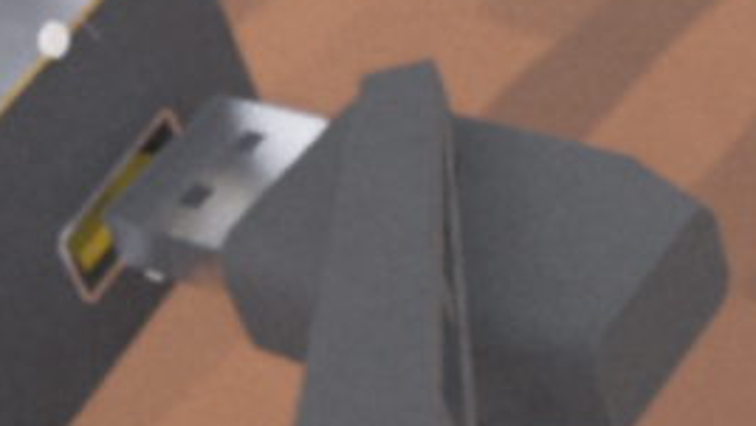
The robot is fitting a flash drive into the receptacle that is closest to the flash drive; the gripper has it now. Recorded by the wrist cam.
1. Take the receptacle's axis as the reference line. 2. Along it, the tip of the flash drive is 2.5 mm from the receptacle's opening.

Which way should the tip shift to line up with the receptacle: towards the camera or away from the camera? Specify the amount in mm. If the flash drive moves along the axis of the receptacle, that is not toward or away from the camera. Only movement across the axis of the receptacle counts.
0 mm
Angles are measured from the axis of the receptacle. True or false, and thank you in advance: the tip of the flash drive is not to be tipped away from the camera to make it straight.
True
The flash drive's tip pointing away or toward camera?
away
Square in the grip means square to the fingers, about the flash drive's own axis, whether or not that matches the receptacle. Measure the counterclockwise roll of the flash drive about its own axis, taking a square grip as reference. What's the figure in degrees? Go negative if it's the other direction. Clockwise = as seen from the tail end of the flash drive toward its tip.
0
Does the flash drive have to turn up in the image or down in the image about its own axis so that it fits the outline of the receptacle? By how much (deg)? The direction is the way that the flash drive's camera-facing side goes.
0°
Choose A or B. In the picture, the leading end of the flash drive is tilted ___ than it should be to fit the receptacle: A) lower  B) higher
B
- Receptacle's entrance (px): (128, 204)
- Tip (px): (169, 177)
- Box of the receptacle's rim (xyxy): [61, 113, 190, 297]
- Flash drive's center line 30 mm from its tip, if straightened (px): (588, 239)
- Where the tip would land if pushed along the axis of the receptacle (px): (138, 172)
